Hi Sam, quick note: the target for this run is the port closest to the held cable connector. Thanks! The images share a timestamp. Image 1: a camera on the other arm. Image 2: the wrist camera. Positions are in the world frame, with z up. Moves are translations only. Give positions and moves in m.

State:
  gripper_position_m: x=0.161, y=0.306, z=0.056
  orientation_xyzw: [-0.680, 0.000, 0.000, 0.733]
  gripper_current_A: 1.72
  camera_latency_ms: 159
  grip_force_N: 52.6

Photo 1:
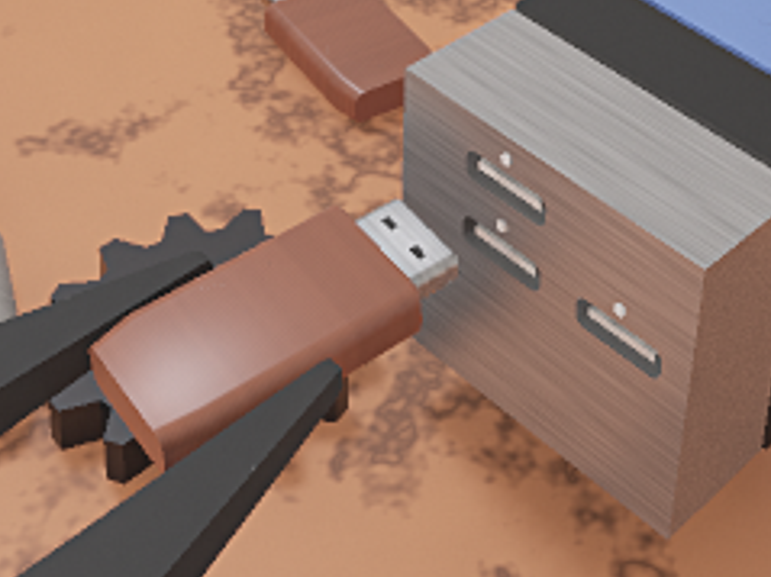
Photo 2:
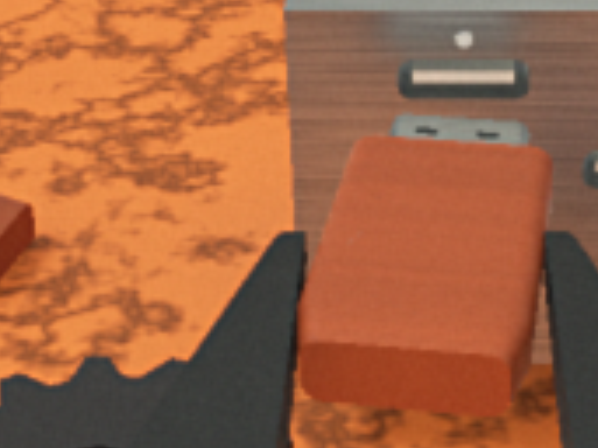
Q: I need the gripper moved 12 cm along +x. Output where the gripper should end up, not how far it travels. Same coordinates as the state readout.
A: x=0.281, y=0.306, z=0.056
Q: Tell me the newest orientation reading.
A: [-0.680, 0.000, 0.000, 0.733]
